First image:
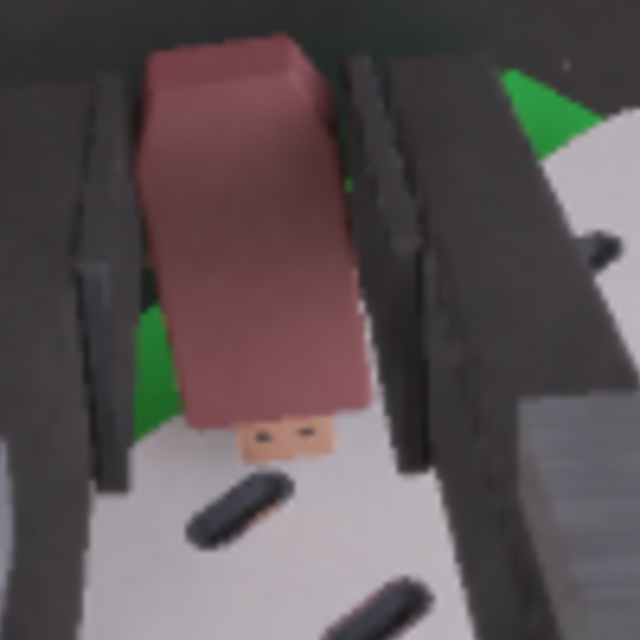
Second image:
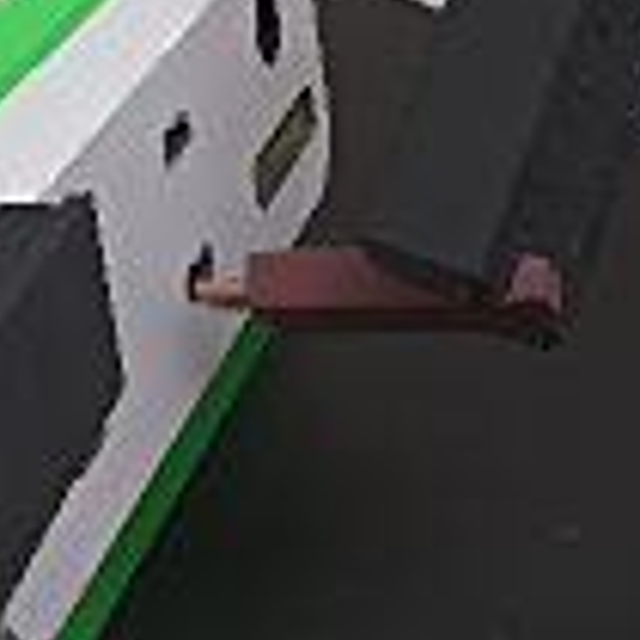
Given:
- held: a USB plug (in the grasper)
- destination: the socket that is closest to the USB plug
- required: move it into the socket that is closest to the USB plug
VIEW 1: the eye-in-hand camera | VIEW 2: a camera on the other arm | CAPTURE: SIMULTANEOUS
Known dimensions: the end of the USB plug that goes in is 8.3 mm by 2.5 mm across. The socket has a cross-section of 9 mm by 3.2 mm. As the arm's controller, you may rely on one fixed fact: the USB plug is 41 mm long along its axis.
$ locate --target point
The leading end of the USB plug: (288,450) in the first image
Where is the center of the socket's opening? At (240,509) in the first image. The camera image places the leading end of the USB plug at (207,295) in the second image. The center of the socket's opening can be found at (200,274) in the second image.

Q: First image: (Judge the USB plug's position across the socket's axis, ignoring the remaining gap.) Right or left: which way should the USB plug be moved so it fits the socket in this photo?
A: left
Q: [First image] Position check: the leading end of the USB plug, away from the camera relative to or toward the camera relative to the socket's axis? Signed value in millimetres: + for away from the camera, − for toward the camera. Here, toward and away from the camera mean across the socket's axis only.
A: 3.2
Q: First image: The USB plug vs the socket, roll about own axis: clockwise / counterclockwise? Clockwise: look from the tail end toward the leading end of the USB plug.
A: Clockwise
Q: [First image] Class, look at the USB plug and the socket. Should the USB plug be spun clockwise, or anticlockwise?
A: anticlockwise
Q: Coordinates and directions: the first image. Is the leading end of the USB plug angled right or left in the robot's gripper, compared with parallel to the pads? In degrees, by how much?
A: 5° right
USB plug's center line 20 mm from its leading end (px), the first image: (258,275)
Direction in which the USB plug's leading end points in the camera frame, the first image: [0.15, 0.74, 0.66]
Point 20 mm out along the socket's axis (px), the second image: (365,270)
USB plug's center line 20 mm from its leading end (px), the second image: (375,292)
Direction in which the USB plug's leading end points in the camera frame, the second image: [-0.99, 0.02, 0.14]
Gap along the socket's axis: 2.5 mm
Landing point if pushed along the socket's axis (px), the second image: (185,295)
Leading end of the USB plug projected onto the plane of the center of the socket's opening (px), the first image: (292,471)
